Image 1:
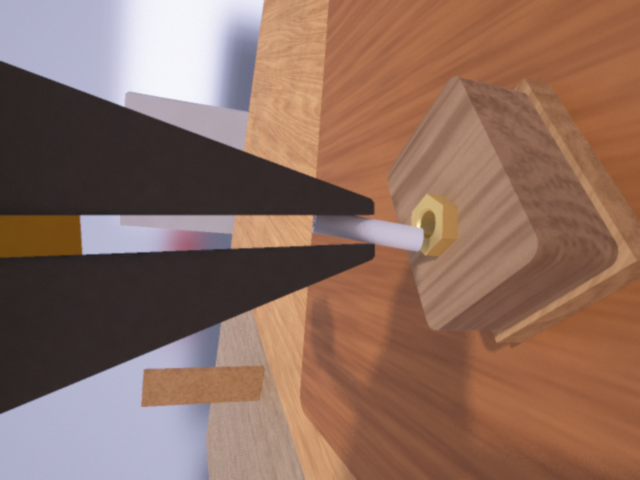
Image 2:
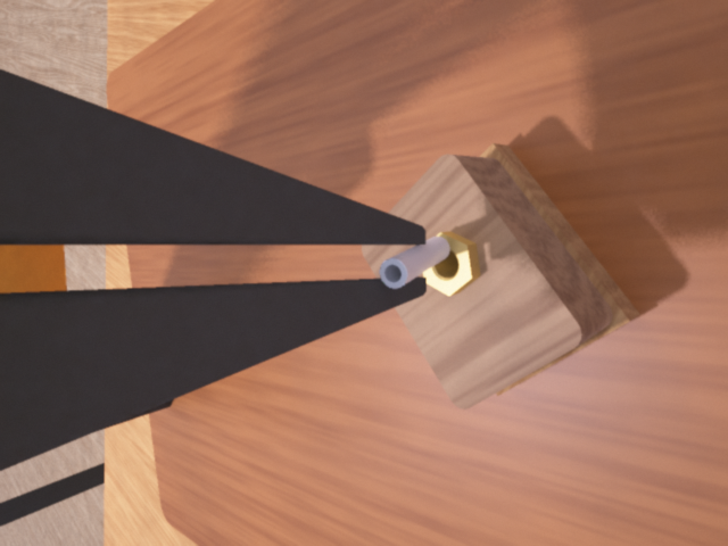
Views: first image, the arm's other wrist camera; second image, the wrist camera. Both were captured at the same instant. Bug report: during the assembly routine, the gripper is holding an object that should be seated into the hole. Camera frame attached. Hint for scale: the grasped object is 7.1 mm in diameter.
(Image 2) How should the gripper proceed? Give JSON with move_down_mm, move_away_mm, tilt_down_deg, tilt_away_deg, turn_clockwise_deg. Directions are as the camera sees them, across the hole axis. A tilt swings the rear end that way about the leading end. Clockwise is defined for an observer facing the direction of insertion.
{"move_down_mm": 4.8, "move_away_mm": 0.1, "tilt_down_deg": -8, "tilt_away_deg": 14, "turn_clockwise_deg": 0}
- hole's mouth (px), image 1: [426, 224]
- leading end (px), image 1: [419, 239]
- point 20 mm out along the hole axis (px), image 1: [365, 218]
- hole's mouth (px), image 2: [444, 264]
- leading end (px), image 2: [437, 248]
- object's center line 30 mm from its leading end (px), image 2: [395, 271]
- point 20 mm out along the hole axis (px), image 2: [402, 273]
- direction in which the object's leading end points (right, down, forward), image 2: [0.45, -0.22, 0.86]
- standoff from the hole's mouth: 2 mm
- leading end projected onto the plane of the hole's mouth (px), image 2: [442, 247]
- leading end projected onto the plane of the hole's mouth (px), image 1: [425, 240]
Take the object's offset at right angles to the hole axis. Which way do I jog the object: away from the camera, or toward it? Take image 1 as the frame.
away
